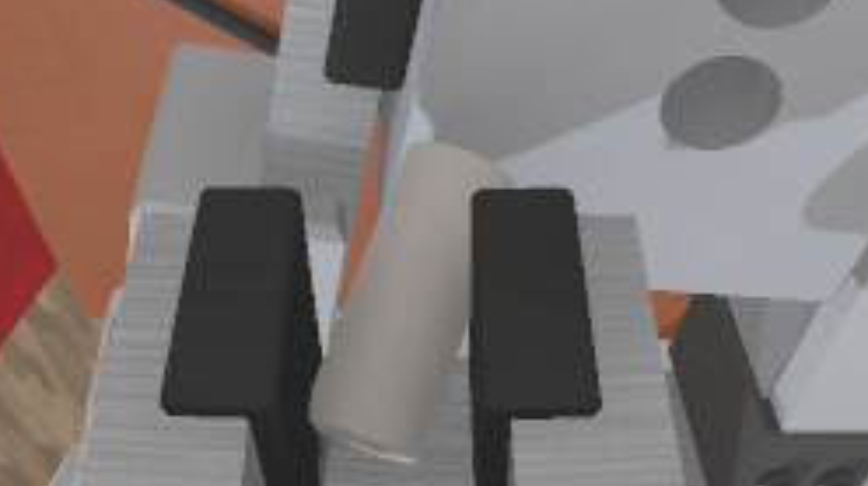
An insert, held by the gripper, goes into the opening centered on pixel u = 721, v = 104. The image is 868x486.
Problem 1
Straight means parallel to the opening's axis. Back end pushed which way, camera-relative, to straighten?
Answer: Toward the camera.

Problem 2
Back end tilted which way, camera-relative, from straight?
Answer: Away from the camera.

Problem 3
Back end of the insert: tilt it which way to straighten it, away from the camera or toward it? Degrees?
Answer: Toward the camera, 19°

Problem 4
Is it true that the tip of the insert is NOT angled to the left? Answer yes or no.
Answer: yes

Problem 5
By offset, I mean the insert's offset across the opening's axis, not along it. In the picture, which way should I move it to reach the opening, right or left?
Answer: right
